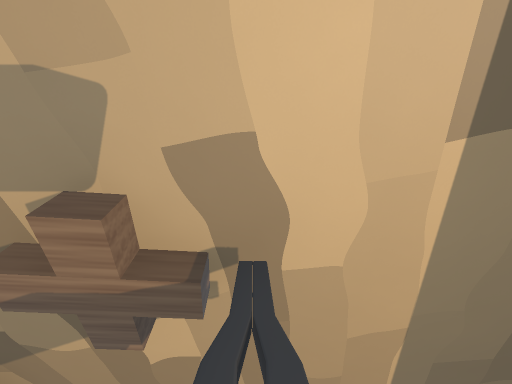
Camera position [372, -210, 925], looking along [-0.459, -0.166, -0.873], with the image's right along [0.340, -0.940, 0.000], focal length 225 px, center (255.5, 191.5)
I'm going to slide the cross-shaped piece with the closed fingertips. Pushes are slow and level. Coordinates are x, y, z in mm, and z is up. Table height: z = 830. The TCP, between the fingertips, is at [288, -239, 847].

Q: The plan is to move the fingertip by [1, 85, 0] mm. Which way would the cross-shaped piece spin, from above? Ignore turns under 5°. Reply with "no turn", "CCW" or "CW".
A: CCW
